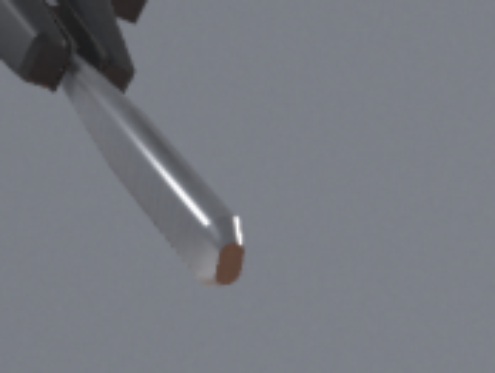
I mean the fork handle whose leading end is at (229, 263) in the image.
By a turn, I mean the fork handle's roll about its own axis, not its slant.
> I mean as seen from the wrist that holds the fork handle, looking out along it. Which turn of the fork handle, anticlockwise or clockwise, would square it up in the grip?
Anticlockwise
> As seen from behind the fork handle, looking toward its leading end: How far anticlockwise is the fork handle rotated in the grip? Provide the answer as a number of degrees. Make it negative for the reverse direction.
-18
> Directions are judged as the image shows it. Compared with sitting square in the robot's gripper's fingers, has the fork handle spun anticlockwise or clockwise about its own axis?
Anticlockwise
